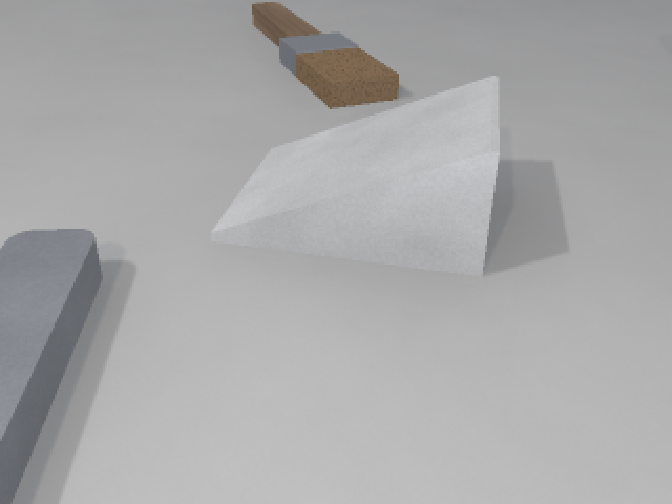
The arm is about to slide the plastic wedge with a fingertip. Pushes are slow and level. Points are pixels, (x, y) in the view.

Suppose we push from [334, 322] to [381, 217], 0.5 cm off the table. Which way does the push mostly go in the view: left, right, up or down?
up

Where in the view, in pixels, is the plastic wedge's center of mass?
[397, 175]

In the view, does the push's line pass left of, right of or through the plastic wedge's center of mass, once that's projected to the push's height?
Through it

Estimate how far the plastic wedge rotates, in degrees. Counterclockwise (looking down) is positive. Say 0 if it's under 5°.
0
